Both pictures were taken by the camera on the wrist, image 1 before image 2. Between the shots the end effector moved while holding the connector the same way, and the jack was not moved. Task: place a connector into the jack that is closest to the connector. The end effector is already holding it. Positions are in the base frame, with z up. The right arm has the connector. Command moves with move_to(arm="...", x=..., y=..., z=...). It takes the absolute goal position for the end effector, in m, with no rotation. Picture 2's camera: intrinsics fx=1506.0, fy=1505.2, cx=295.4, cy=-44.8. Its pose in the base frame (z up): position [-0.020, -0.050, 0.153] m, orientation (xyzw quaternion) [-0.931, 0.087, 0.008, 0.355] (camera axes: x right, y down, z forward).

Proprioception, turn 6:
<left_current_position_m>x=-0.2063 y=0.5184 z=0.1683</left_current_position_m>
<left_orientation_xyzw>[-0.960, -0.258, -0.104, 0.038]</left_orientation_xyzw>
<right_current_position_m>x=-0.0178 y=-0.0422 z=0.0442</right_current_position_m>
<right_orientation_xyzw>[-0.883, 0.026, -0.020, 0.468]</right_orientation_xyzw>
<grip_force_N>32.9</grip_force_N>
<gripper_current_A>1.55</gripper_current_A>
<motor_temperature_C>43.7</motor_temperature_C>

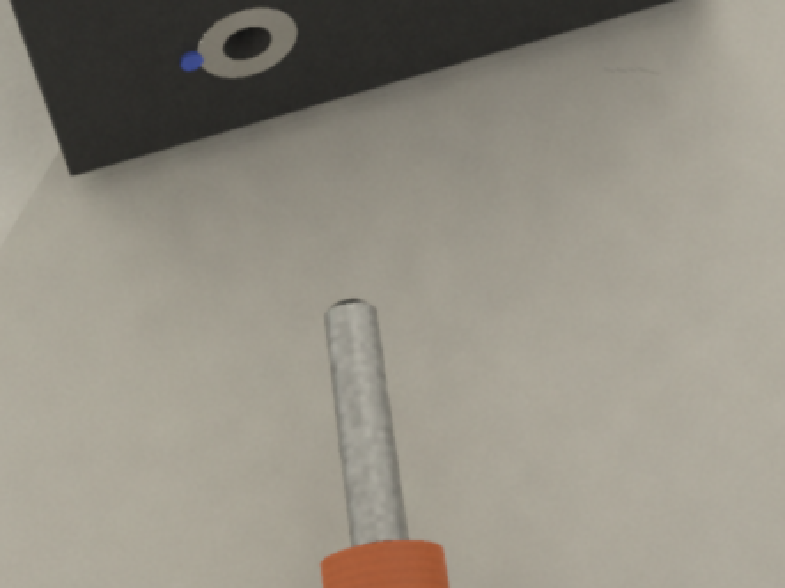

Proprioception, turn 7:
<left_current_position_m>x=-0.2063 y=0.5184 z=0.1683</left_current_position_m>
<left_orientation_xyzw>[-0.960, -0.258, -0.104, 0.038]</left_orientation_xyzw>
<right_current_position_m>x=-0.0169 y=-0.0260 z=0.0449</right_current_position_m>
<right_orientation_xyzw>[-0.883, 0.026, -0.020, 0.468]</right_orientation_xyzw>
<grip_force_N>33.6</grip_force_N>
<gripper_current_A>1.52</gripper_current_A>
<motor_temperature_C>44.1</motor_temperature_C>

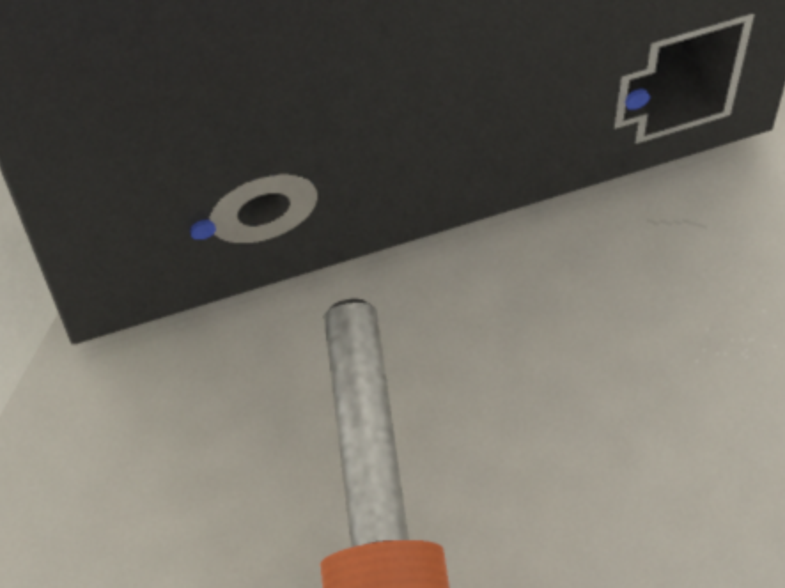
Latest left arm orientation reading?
[-0.960, -0.258, -0.104, 0.038]
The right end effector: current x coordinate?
-0.0169 m
